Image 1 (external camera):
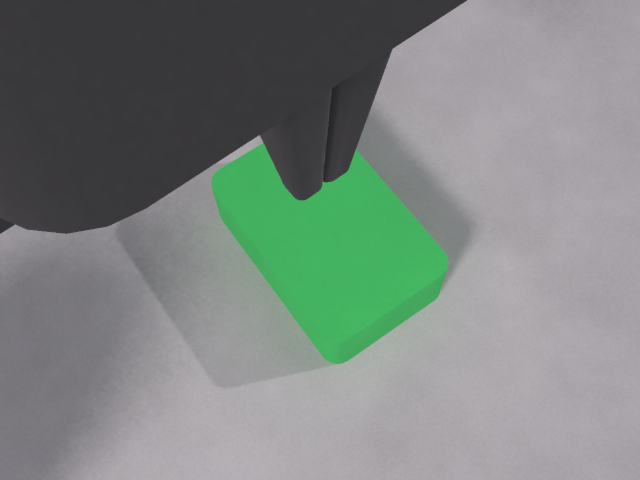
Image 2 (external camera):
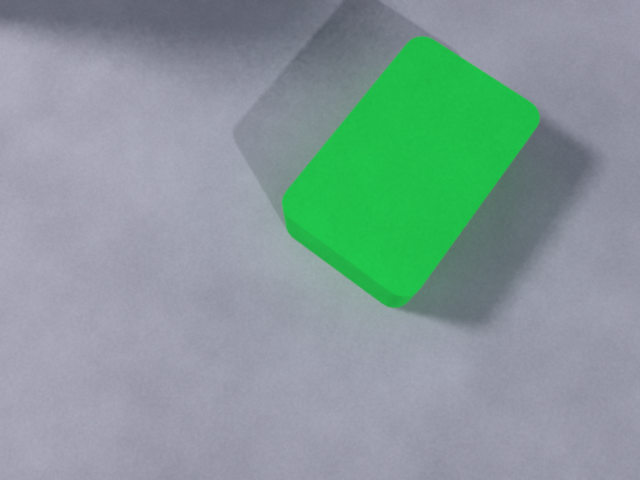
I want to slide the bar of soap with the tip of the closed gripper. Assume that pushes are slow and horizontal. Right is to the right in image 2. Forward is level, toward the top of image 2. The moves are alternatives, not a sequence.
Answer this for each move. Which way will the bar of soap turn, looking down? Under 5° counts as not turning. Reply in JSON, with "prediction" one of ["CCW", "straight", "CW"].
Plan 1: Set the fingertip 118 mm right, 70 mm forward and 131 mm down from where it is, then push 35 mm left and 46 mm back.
{"prediction": "CW"}
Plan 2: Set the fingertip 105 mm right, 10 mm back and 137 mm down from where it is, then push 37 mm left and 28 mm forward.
{"prediction": "CCW"}
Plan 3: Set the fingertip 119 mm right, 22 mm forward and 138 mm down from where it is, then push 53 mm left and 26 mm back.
{"prediction": "CW"}
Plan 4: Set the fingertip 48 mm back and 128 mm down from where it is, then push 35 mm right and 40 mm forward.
{"prediction": "straight"}
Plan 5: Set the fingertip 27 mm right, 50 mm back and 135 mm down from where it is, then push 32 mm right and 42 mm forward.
{"prediction": "CCW"}
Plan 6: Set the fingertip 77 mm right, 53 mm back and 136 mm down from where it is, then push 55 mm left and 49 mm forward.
{"prediction": "CW"}
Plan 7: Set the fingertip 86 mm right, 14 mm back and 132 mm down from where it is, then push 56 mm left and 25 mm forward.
{"prediction": "CW"}
